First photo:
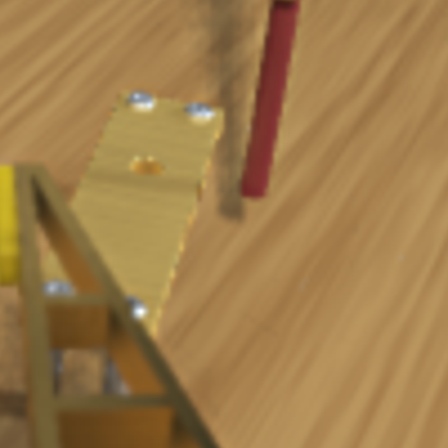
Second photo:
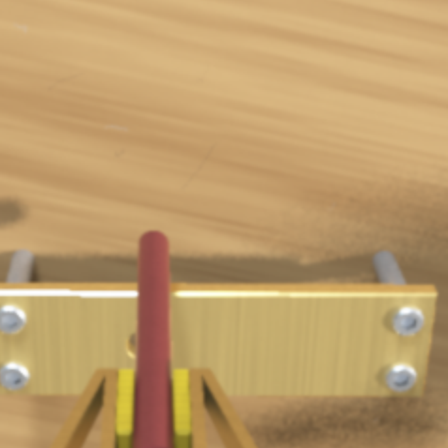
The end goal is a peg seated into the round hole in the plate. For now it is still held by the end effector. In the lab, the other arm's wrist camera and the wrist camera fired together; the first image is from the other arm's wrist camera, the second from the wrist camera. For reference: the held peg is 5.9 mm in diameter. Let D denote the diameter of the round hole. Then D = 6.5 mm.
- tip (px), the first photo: [252, 191]
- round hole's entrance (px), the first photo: [147, 167]
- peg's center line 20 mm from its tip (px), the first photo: [267, 108]
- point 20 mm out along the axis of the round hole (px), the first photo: [158, 83]
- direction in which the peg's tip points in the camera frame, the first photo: [-0.05, 0.90, 0.43]
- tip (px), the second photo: [153, 244]
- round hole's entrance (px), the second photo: [143, 345]
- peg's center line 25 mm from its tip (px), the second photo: [153, 307]
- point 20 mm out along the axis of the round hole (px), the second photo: [142, 401]
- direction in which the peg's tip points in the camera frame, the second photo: [0.00, -0.45, 0.89]
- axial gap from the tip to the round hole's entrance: 0.2 mm
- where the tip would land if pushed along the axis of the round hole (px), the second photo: [153, 243]
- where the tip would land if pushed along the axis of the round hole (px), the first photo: [252, 192]
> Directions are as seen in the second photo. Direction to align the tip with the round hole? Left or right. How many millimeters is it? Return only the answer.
1.9 mm left
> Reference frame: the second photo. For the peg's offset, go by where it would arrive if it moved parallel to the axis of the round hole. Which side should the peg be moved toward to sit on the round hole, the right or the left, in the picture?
left
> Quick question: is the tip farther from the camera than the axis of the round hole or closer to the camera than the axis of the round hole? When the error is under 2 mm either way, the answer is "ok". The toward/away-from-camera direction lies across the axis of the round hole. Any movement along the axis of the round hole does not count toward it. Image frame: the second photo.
closer
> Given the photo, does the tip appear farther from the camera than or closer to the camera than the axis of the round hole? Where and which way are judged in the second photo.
closer
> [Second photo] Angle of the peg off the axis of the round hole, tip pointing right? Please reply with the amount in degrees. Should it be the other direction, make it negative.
0
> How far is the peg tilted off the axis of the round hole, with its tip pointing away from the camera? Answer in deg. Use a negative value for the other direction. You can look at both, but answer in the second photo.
0
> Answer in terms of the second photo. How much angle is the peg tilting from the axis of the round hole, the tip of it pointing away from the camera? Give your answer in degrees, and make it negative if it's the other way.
0
